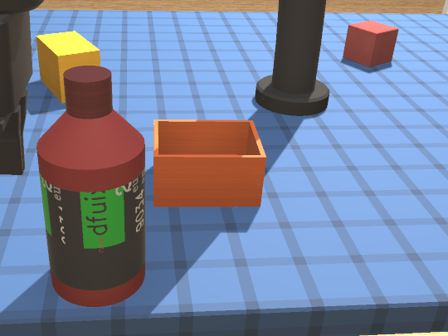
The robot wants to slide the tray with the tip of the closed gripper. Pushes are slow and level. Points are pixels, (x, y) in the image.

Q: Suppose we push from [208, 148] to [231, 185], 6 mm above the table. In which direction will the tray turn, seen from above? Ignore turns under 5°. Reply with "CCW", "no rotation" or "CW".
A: CW
